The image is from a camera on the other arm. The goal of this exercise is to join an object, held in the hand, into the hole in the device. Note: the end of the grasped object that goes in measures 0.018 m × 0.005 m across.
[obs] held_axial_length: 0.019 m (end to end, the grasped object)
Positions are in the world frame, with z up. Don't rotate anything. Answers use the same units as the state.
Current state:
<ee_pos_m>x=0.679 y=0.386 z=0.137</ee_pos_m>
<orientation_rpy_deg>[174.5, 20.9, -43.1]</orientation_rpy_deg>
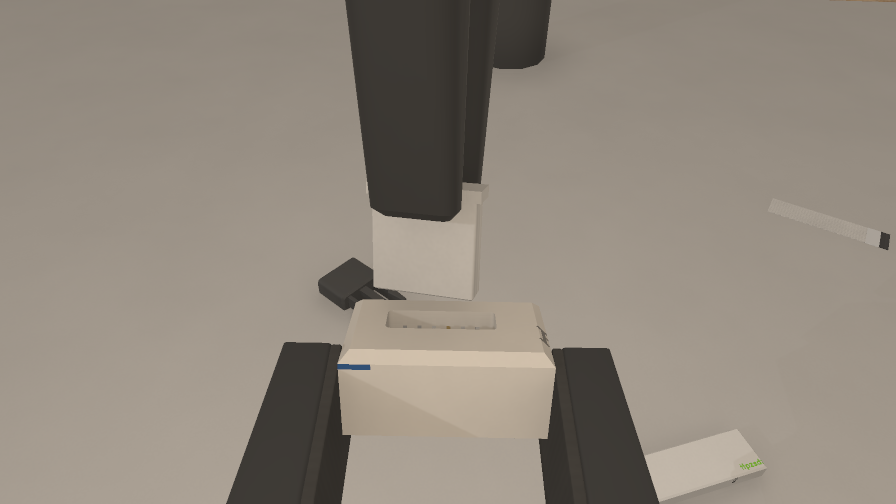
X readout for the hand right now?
0.679
